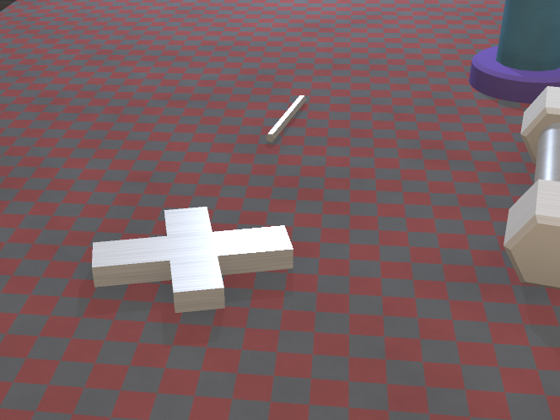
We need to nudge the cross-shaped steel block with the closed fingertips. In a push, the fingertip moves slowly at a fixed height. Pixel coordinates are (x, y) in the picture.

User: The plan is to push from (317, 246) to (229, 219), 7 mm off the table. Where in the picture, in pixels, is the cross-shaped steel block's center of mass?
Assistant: (192, 255)

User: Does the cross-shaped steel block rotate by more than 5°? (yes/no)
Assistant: yes
